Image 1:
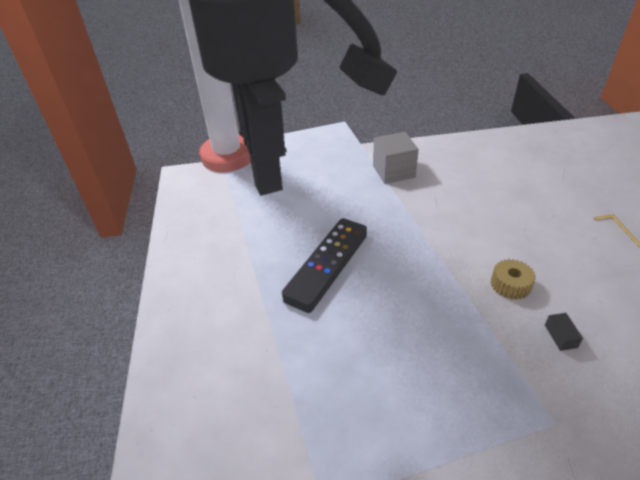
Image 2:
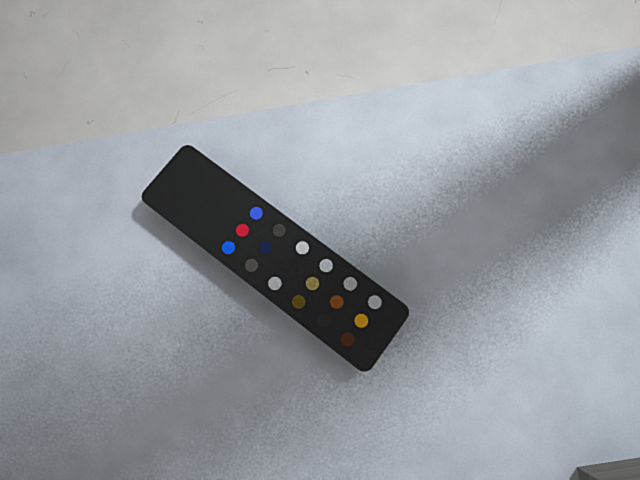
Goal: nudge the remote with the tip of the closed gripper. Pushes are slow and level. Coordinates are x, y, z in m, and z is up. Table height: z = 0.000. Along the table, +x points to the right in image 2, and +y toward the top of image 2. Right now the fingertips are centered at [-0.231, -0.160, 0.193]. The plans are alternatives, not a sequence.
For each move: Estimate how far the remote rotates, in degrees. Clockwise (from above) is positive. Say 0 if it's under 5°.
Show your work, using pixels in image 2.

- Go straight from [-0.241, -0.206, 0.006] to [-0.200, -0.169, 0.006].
Center of mass: [273, 254]
Path: [122, 234] to [197, 173]
Looking along the push, its line passes 0.067 m left of the center of mass.
Pushing on the left turns it clockwise.
Answer: 22

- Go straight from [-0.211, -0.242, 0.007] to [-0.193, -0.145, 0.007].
Center of mass: [273, 254]
Path: [171, 298] to [210, 135]
Looking along the push, its line passes 0.051 m left of the center of mass.
Pushing on the left turns it clockwise.
Answer: 33

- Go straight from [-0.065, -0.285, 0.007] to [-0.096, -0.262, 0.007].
Center of mass: [273, 254]
Path: [439, 381] to [379, 335]
The line of the push goes through the center of mass.
That leaves almost no lever to turn it.
Answer: 0
